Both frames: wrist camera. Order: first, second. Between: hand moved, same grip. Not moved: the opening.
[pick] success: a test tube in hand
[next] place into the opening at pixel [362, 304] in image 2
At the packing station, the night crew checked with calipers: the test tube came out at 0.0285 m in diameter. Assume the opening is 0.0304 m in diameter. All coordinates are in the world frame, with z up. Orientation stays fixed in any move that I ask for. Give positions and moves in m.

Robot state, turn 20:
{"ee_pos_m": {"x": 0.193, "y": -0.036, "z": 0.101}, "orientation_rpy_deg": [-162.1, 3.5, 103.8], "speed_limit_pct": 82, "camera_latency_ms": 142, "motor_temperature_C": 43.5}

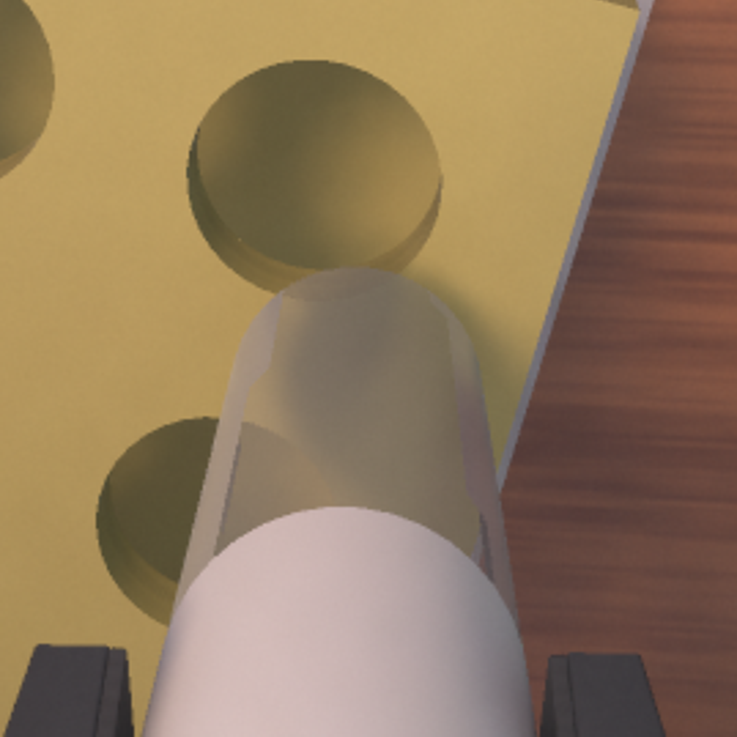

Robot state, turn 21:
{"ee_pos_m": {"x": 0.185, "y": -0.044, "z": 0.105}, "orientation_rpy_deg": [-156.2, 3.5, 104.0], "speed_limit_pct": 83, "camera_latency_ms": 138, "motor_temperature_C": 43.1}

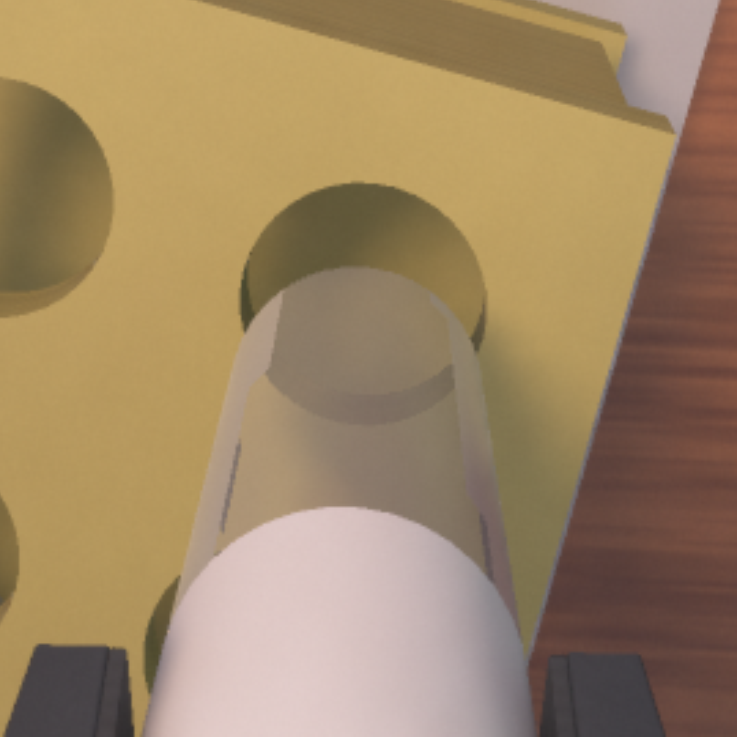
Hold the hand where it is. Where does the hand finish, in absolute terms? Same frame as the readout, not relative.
{"x": 0.185, "y": -0.044, "z": 0.105}
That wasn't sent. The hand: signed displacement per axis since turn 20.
{"x": -0.008, "y": -0.008, "z": 0.004}
